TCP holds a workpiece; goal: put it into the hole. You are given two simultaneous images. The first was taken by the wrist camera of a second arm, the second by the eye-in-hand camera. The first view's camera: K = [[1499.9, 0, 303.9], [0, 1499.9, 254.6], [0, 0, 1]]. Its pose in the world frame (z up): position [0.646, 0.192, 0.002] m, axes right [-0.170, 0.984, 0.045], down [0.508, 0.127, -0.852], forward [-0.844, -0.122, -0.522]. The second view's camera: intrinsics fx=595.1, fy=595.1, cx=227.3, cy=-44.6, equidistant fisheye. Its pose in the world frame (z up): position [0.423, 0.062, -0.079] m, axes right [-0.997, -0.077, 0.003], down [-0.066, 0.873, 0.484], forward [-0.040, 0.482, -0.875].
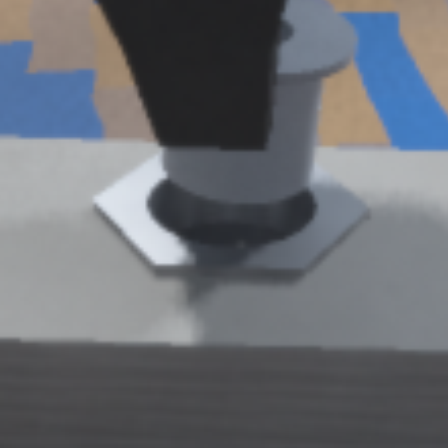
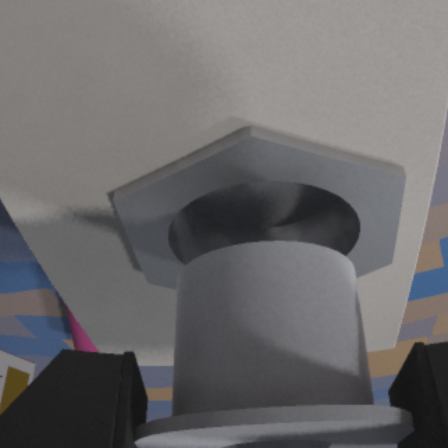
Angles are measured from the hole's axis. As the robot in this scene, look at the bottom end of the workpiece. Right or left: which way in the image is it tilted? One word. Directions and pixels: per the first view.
left
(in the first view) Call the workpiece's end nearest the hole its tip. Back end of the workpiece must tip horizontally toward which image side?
Left
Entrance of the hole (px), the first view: [232, 203]
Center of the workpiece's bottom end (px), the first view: [237, 165]
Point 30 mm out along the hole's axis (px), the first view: [235, 52]
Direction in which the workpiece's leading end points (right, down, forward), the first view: [-0.11, 0.85, 0.52]
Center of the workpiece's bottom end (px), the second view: [266, 283]
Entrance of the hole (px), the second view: [264, 240]
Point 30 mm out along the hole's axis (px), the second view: [273, 412]
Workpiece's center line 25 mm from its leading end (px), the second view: [273, 435]
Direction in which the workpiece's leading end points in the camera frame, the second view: [-0.01, -0.54, 0.84]
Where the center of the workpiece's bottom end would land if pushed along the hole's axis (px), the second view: [264, 242]
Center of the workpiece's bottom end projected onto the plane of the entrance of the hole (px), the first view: [236, 203]
